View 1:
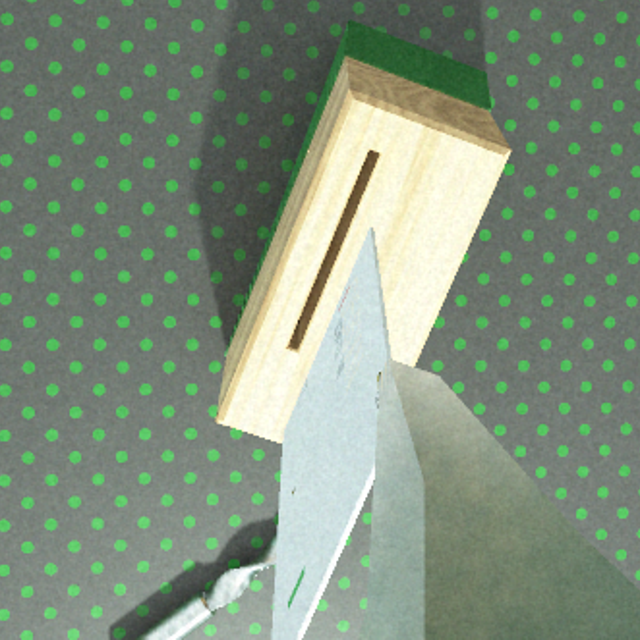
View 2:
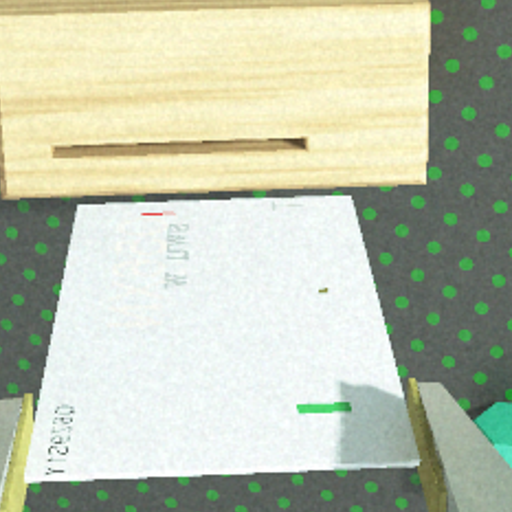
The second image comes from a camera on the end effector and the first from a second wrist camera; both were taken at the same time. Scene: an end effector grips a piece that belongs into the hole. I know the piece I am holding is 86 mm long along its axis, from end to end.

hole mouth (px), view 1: (332, 253)
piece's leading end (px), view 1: (327, 332)
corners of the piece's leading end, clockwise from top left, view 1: (367, 231), (371, 232), (289, 427), (285, 426)
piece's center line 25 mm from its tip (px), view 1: (328, 383)
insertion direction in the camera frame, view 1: [-0.04, -0.29, 0.96]
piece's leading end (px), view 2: (214, 201)
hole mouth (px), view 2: (178, 149)
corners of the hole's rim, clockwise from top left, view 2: (50, 147), (305, 138), (306, 150), (51, 159)
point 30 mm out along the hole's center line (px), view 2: (176, 208)
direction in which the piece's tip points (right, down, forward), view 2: [-0.04, -0.29, 0.96]
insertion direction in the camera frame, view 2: [-0.04, -0.29, 0.96]
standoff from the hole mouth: 30 mm
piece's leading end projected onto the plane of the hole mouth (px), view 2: (213, 142)
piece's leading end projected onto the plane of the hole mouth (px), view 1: (326, 281)

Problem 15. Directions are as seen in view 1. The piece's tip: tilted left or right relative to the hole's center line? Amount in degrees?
0 deg

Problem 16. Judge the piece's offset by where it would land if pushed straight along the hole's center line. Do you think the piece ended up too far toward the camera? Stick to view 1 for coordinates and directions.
No

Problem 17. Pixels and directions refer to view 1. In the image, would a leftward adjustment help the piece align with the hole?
No

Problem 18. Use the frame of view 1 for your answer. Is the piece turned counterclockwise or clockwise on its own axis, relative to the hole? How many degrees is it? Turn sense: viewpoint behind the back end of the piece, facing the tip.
0 deg
